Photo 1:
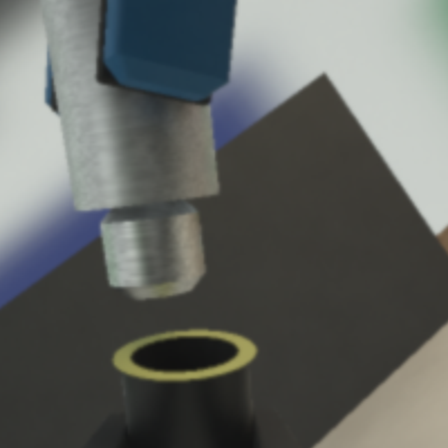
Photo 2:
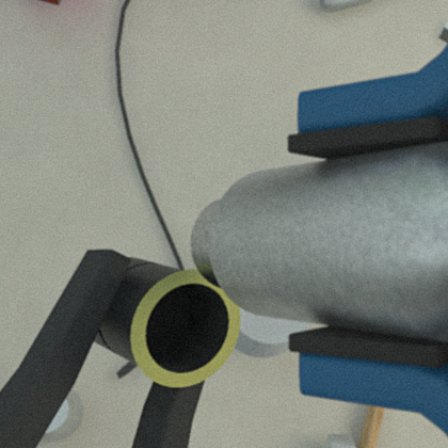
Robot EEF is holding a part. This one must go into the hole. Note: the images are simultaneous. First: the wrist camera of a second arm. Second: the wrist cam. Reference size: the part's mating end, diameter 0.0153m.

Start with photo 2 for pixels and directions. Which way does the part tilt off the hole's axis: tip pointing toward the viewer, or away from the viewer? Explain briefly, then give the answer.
Tip at (226, 243)
30 mm back along its center line: (345, 242)
If it were straight, that would be at (346, 265)
The difference has a component of 6.8 px toward the viewer
At about 5.6 px/mm, that's 6.8 / 5.6 = 1.2 mm
Its back end leans asin(1.2 / 30) = 2° that way, so its tip points away from the viewer
So: away
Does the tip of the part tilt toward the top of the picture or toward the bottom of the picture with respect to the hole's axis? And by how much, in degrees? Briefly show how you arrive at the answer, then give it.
Tip at (226, 243)
30 mm back along its center line: (345, 242)
If it were straight, that would be at (346, 265)
The difference has a component of 21.4 px toward the top of the picture
At about 7.5 px/mm, that's 21.4 / 7.5 = 2.9 mm
Its back end leans asin(2.9 / 30) = 6° that way, so its tip points toward the bottom of the picture
So: down, 6 degrees
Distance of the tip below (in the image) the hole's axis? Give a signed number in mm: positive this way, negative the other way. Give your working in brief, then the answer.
Tip at (226, 243), hole at (189, 328)
Gap along the axis ≈ 5.4 mm
Pushed straight in, it lands at (209, 240)
Its miss has a component of 90.1 px toward the top of the picture
Scale that way ≈ 5.89 px/mm
Offset = 90.1 / 5.89 = 15.3 mm
So: -15.3
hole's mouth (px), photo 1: (184, 353)
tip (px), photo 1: (159, 291)
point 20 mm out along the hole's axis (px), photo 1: (174, 209)
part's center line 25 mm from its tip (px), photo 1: (137, 126)
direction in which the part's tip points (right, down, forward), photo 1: [0.11, 0.95, 0.29]
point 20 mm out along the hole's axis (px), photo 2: (255, 354)
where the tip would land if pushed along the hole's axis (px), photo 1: (162, 324)
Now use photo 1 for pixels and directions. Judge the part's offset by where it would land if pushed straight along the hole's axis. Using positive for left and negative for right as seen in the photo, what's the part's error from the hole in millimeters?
+3.0 mm
